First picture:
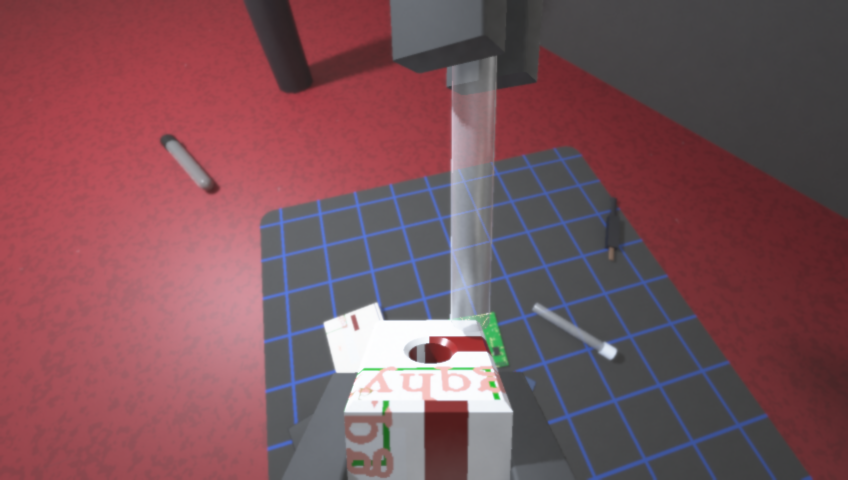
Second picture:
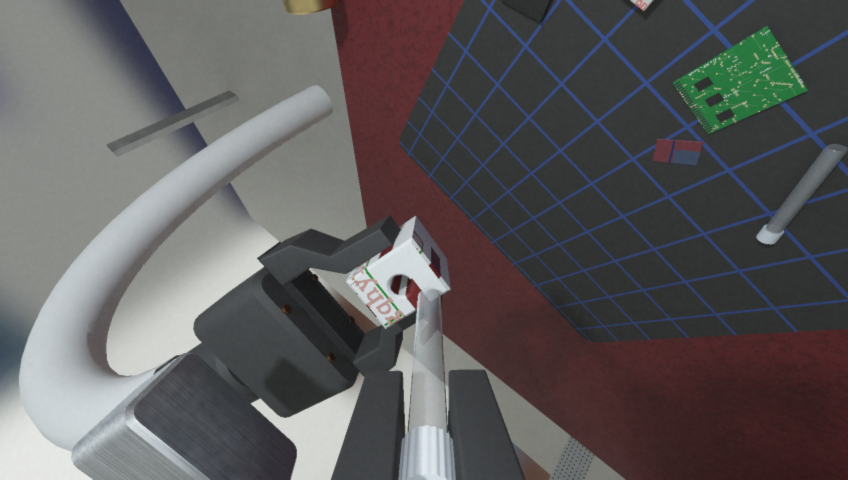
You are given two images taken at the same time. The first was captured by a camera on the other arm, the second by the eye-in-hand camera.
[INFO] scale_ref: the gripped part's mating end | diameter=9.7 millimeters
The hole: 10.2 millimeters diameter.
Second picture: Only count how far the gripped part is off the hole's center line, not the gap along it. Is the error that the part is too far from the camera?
Yes
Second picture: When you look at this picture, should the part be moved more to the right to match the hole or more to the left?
left
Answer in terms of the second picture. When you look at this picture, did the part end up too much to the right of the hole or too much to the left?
right
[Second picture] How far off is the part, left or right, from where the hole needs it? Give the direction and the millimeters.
12.7 mm right
